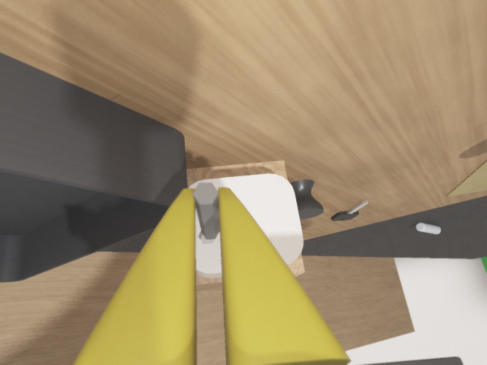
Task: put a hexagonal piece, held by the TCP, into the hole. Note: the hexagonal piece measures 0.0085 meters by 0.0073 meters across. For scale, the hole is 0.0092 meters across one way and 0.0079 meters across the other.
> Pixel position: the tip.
(210, 231)

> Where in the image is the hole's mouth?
(207, 235)

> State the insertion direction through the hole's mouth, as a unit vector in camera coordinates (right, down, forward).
[-0.05, 0.37, 0.93]

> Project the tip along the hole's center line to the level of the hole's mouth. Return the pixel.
(211, 235)
